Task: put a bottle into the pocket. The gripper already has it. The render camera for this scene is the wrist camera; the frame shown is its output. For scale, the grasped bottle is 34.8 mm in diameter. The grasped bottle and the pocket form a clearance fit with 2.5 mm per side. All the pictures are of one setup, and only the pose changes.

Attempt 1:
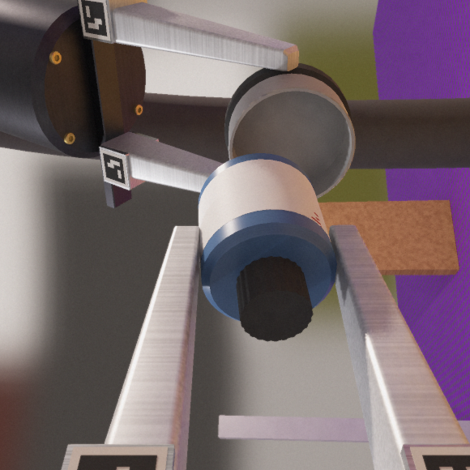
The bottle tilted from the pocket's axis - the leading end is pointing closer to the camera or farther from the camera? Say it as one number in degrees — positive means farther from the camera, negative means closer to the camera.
-6

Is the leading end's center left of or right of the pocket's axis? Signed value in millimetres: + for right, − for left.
-14
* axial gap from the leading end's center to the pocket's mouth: 26 mm

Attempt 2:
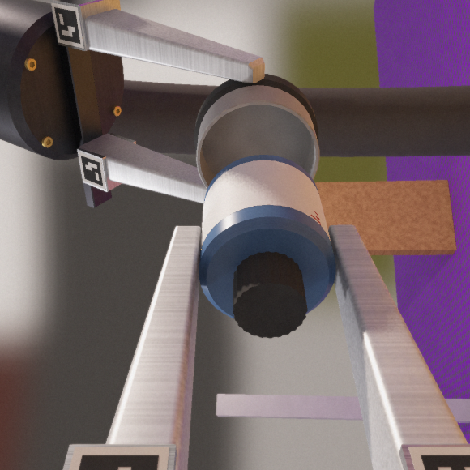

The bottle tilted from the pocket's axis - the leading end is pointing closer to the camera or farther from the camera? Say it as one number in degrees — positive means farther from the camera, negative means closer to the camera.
0

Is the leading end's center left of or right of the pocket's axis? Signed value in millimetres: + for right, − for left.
0
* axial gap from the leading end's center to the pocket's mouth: 29 mm

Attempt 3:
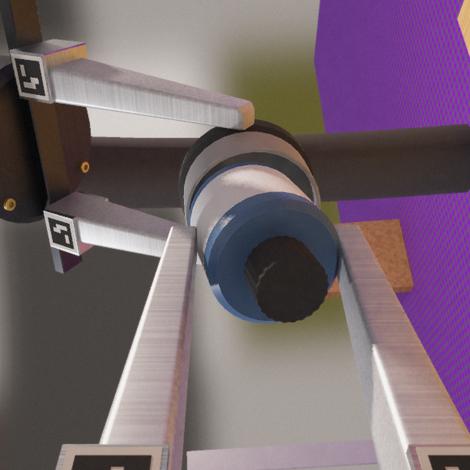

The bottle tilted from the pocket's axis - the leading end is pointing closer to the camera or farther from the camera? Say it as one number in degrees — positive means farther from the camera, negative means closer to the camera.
+4

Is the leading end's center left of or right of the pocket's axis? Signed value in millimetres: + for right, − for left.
-3
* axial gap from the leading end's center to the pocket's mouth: 3 mm

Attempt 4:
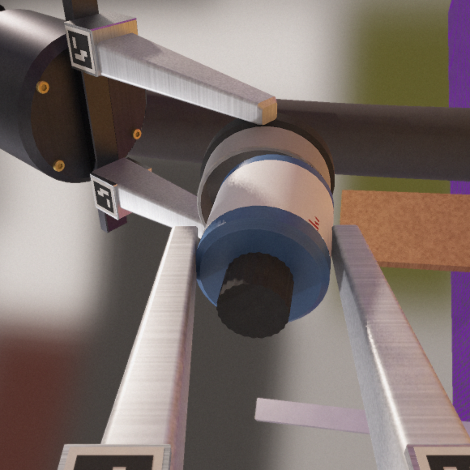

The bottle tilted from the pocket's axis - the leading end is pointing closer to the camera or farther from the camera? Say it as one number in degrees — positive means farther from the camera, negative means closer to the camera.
-1

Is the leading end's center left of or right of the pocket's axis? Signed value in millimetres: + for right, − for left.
+4
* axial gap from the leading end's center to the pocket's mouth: 5 mm
